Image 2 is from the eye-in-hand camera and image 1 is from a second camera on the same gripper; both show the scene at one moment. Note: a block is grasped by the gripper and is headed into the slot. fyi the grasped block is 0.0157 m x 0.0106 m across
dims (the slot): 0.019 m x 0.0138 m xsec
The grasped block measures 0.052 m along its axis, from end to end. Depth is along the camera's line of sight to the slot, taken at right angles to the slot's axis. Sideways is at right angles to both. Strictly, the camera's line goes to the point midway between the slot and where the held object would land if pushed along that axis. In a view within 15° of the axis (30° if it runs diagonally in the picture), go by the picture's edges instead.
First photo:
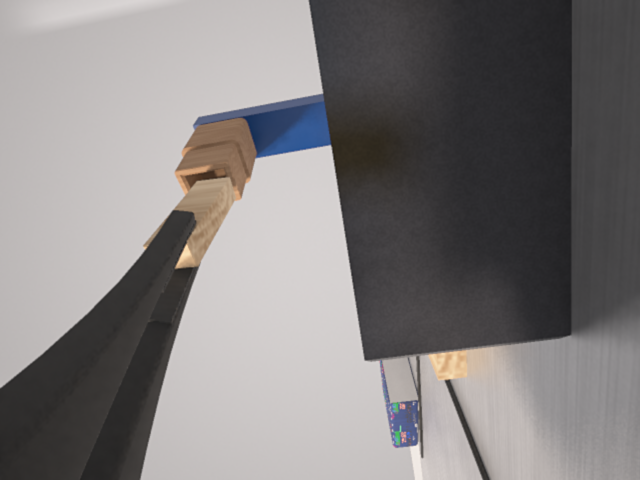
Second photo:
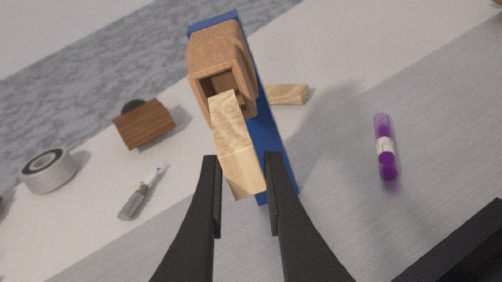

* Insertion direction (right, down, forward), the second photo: [-0.06, -0.51, 0.86]
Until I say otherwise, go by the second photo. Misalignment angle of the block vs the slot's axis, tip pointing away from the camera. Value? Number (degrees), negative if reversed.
6
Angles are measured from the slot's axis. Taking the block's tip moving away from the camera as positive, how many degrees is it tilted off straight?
6°
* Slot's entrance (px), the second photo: (223, 96)
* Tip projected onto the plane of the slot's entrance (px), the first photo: (218, 185)
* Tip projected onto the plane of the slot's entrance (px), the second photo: (226, 106)
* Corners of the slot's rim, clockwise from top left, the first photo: (183, 176), (223, 170), (232, 195), (195, 201)
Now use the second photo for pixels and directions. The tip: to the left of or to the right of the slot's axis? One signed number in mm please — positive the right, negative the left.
1.4
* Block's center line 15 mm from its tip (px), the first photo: (206, 204)
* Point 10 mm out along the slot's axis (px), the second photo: (223, 107)
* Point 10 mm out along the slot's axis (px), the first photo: (204, 197)
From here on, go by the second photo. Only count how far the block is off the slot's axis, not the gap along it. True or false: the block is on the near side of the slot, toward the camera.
False
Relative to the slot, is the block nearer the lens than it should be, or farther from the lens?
Farther
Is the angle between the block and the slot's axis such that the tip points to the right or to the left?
Left
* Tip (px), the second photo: (226, 111)
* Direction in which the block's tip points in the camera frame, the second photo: [-0.14, -0.41, 0.90]
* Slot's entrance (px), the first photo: (208, 186)
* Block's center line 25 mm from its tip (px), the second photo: (233, 136)
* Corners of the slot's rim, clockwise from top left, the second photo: (198, 81), (231, 69), (247, 111), (215, 121)
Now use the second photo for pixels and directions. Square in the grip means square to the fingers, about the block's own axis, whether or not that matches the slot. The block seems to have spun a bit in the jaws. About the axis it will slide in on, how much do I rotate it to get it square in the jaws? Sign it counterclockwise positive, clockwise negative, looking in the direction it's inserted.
-16°
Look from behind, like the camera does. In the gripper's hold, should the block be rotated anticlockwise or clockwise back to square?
It should be rotated clockwise by 16 degrees.
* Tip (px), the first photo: (217, 189)
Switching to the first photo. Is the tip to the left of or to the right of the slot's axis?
Right
